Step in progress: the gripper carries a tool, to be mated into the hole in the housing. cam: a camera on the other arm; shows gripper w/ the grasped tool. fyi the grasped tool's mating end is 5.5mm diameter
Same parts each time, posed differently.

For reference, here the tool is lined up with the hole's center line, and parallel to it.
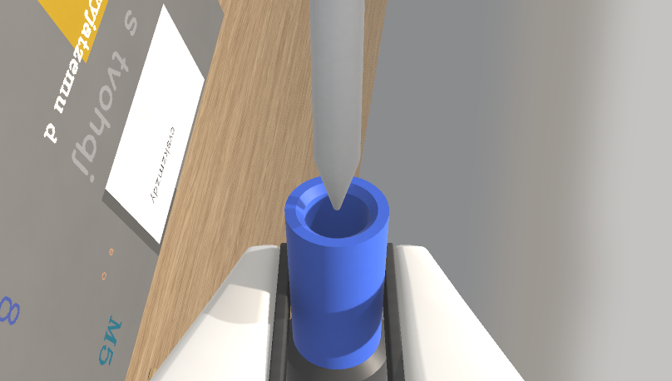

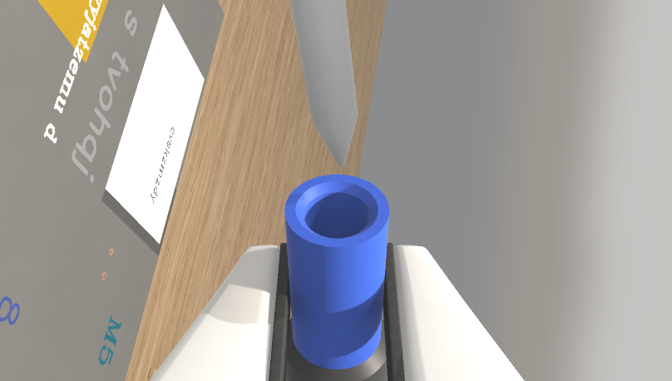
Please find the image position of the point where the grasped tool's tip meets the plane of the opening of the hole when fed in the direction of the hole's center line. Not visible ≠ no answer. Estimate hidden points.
[341, 187]

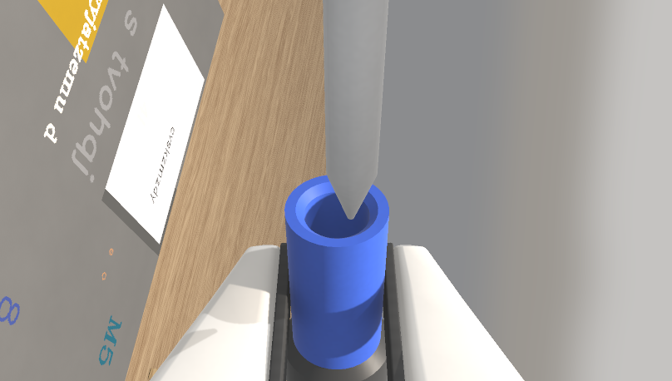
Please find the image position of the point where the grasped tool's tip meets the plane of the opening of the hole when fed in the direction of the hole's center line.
[350, 244]

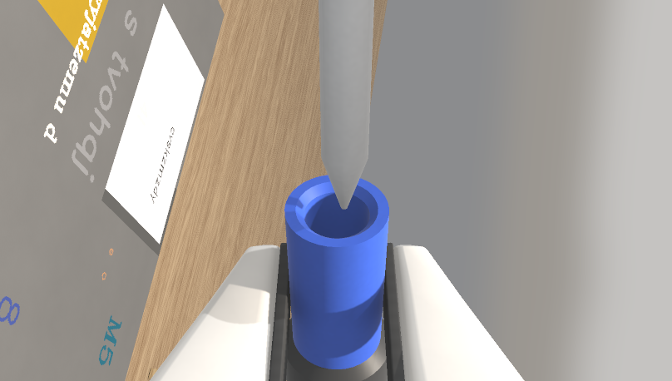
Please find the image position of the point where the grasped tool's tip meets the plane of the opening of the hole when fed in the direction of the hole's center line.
[344, 210]

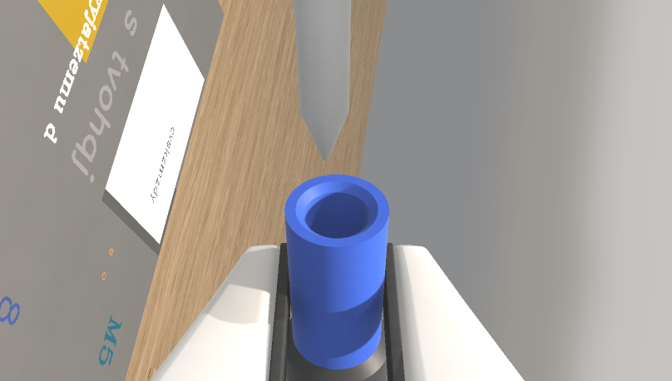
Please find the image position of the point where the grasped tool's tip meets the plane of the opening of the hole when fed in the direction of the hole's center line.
[326, 203]

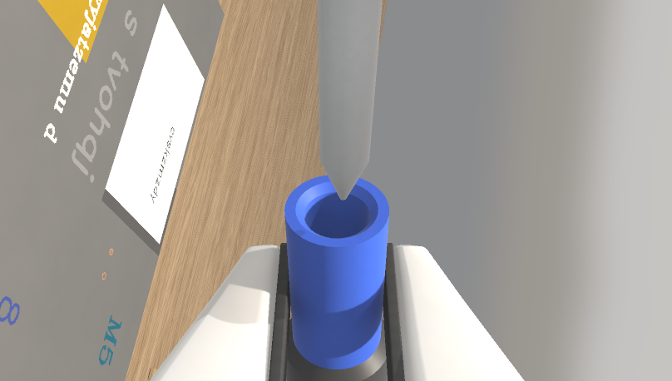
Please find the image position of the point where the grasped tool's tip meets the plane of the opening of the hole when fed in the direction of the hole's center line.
[342, 223]

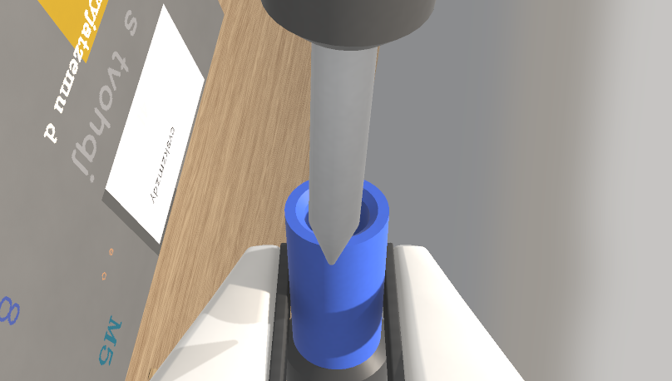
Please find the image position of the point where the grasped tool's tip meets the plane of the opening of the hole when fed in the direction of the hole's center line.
[331, 265]

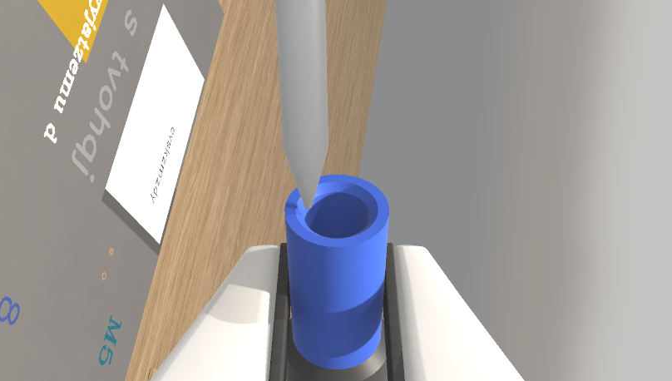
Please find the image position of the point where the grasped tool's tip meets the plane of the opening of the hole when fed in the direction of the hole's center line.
[308, 209]
